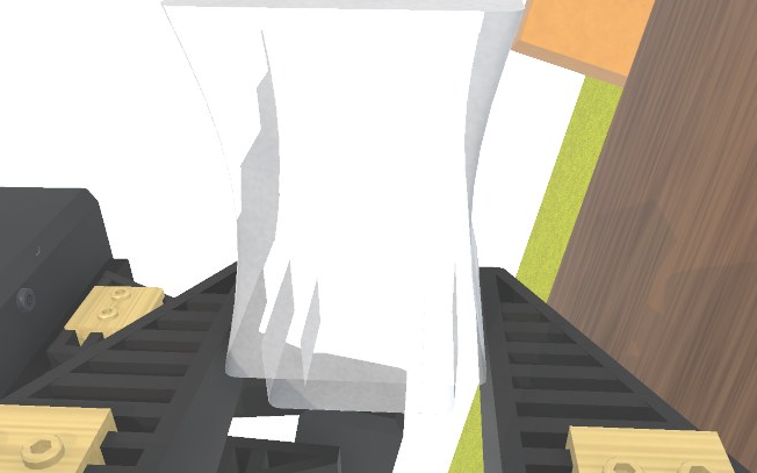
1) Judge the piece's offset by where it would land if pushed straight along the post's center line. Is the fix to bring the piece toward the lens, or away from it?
Away from the lens, 4.3 mm.

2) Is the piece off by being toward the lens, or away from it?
Toward the lens, 4.3 mm.

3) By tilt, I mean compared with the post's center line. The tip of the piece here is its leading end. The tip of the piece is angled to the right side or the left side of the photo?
It is angled to the right side.
